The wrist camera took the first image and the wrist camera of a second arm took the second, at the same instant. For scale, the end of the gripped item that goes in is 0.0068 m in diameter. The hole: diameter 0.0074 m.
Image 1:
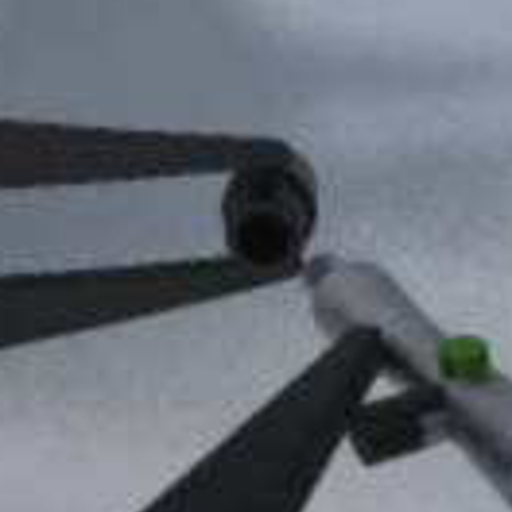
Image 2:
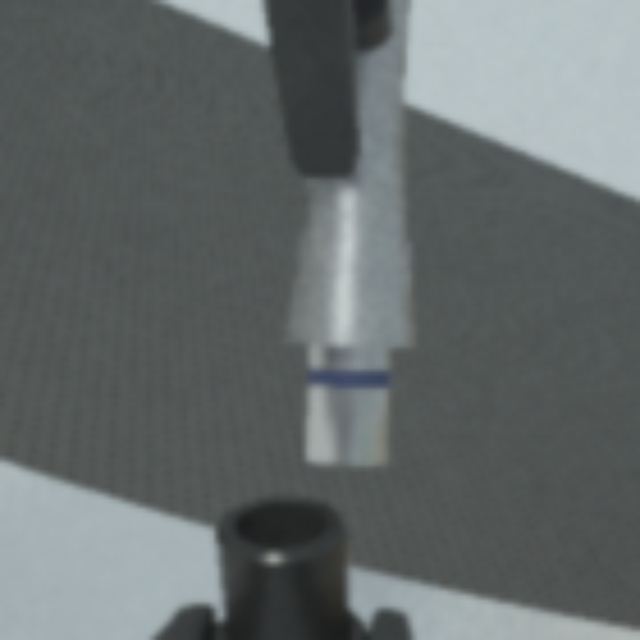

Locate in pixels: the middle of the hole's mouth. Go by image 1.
(264, 239)
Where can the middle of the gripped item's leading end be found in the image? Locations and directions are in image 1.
(324, 276)
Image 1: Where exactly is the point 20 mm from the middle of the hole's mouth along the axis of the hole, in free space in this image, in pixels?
(256, 299)
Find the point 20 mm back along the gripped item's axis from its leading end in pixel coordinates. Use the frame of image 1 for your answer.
(393, 337)
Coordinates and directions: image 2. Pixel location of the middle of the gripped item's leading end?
(346, 461)
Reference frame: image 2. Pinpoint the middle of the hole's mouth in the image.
(280, 524)
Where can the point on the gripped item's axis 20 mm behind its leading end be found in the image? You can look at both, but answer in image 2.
(354, 224)
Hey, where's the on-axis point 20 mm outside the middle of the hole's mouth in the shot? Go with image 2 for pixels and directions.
(266, 286)
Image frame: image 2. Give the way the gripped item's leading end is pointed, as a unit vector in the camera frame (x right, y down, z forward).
[-0.03, 0.98, -0.22]
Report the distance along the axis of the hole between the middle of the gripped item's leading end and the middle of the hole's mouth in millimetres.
2.1 mm
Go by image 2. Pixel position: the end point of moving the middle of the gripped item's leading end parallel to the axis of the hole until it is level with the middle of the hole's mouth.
(347, 483)
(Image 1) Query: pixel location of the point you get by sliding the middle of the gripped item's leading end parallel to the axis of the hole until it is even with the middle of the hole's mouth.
(324, 270)
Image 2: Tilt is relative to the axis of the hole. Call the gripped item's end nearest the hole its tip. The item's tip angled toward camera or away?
toward
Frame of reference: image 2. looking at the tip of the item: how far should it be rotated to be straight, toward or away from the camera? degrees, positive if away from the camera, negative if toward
+21.1°
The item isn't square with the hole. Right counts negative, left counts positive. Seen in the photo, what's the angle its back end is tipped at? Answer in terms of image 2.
-4.7°
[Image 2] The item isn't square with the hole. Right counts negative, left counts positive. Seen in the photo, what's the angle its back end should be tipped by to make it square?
4.7°
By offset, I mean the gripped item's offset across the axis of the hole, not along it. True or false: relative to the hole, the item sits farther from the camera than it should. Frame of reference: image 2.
True
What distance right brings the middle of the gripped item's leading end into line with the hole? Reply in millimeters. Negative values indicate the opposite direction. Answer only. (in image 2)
-5.6
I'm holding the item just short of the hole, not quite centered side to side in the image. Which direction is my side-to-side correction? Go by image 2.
Leftward.
